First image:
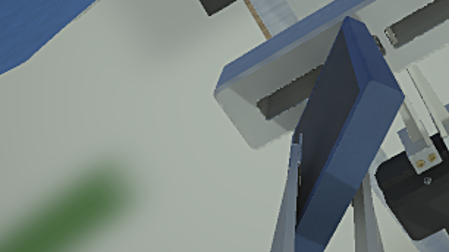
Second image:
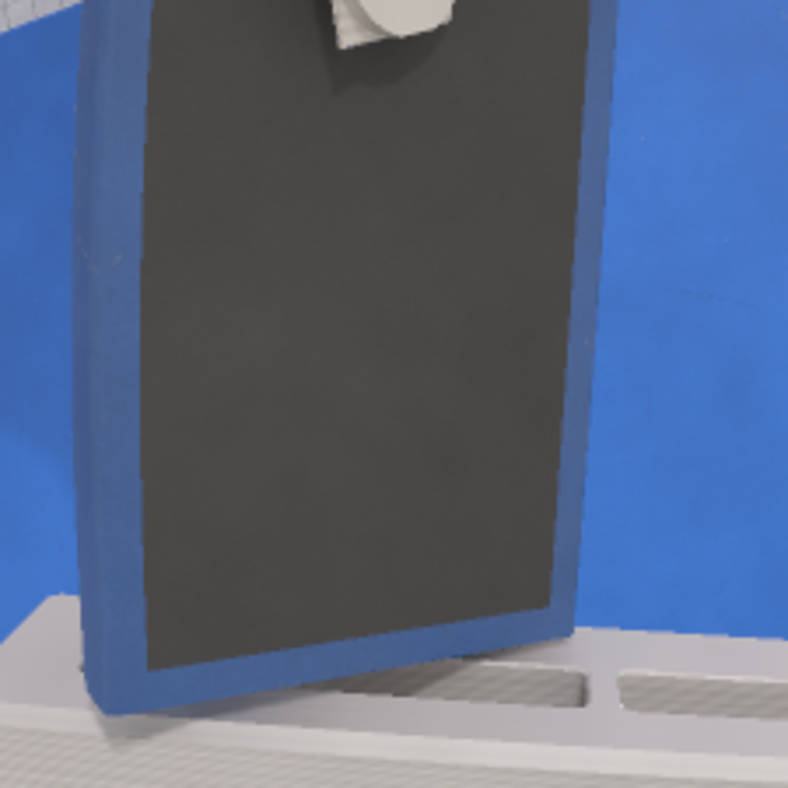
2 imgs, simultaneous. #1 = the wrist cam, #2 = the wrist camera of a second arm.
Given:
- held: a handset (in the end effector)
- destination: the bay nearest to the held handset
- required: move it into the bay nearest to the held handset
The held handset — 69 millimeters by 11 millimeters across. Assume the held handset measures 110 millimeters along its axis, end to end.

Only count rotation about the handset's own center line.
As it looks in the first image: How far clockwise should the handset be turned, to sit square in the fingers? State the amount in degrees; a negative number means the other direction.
-20
